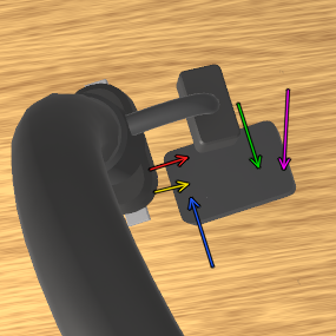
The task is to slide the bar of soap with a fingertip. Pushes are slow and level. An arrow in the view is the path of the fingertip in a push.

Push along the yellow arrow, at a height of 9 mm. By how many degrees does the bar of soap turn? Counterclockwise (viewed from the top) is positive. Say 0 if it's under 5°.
0
